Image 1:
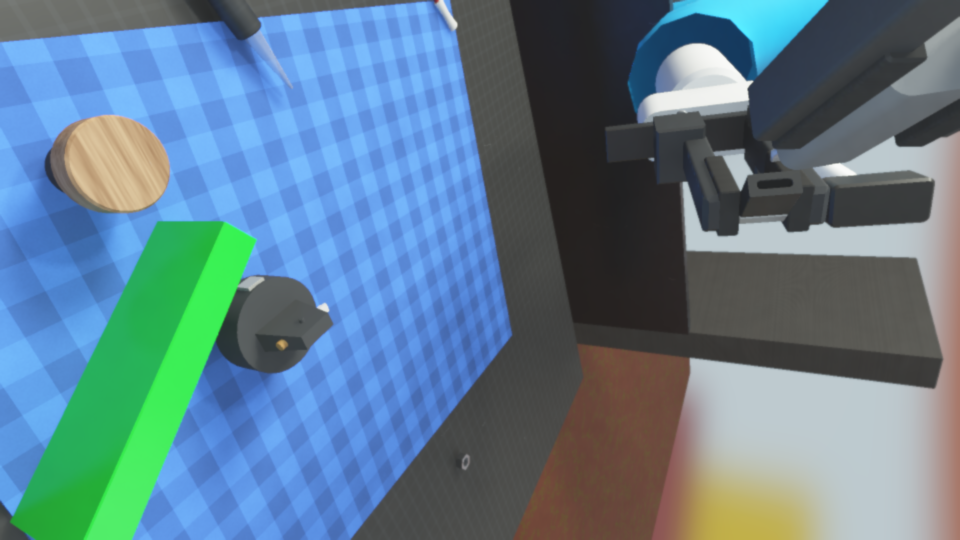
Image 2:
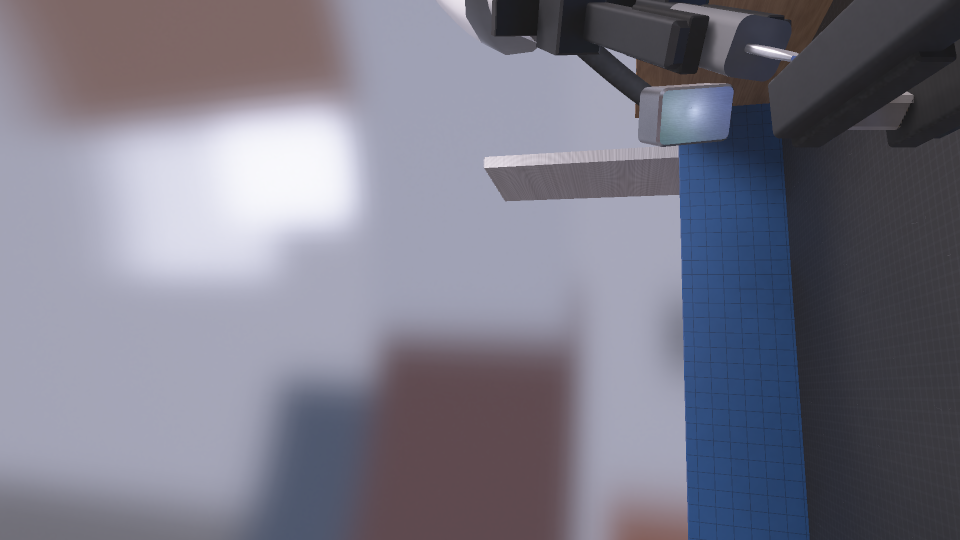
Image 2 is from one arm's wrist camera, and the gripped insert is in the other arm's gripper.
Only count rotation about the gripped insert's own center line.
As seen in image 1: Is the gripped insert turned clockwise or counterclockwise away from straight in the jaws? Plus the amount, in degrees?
8° counterclockwise
